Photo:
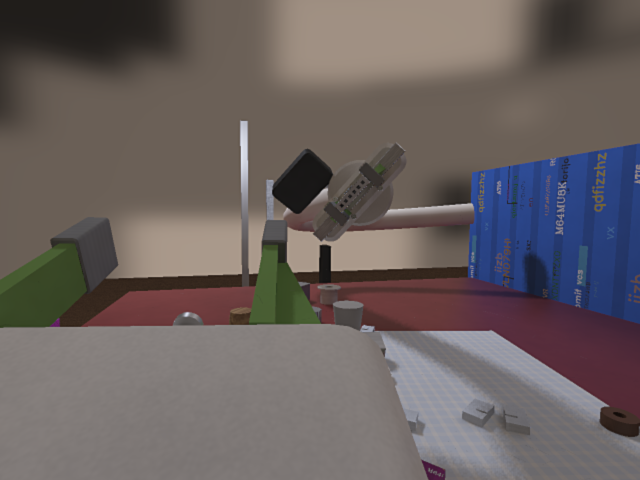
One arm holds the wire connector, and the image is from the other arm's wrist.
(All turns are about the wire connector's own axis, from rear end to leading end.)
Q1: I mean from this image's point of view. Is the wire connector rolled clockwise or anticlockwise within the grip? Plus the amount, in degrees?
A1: 0°

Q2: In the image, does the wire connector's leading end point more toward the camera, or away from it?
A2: Toward
